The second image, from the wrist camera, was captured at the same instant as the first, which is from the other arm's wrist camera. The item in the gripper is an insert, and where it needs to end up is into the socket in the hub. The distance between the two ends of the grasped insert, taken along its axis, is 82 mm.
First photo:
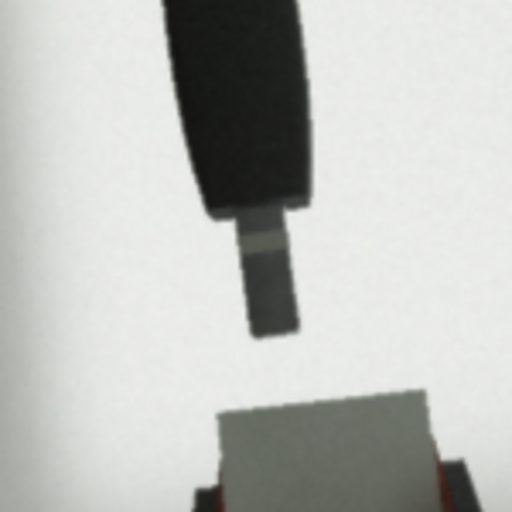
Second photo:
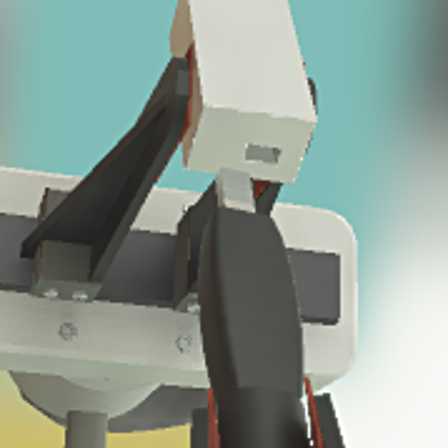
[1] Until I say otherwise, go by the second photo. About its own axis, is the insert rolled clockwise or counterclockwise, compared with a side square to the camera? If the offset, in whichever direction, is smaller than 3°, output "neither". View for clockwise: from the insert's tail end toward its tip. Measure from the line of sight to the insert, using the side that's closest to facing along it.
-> clockwise
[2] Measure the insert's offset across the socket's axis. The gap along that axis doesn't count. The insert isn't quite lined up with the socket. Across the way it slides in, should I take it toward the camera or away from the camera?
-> away
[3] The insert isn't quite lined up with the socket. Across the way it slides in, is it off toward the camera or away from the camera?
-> toward
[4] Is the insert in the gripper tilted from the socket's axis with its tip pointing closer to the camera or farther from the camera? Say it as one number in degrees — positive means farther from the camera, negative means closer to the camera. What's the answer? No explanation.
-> 0.6
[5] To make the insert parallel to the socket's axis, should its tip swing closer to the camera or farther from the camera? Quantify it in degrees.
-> closer, 0.6°
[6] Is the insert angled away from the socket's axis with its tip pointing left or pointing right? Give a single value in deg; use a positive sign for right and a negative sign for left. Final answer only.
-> 1.3
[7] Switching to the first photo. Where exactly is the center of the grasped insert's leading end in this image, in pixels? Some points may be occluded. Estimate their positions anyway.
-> [276, 336]
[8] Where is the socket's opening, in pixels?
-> [347, 401]
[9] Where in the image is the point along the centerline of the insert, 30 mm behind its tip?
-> [240, 75]
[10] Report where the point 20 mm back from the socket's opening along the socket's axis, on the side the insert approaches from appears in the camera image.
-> [326, 221]
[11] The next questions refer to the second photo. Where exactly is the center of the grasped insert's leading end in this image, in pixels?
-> [232, 174]
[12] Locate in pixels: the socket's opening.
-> [262, 154]
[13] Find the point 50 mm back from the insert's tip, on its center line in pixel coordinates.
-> [257, 378]
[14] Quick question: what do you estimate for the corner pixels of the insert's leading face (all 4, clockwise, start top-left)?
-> [221, 166], [247, 172], [242, 182], [217, 177]
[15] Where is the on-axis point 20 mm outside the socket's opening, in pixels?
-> [275, 224]
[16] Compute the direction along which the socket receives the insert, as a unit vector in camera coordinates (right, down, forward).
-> [-0.09, -0.70, 0.70]
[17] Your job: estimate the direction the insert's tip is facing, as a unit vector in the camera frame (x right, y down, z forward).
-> [-0.07, -0.70, 0.71]
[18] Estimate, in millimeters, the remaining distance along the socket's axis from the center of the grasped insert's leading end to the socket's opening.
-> 7.9 mm
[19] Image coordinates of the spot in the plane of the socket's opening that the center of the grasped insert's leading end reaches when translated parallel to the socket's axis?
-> [228, 148]
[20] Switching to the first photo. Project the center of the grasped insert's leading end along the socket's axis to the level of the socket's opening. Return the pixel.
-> [284, 408]
